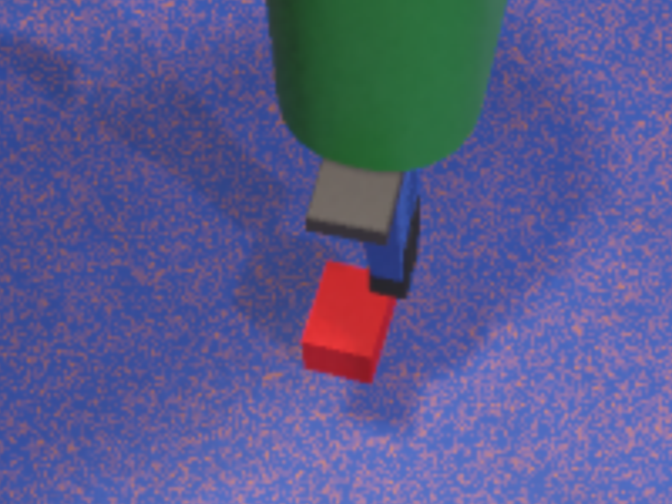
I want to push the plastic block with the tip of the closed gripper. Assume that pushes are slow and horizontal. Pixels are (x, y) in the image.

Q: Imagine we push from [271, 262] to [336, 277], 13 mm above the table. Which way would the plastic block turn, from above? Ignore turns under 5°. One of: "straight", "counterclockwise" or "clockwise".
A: clockwise
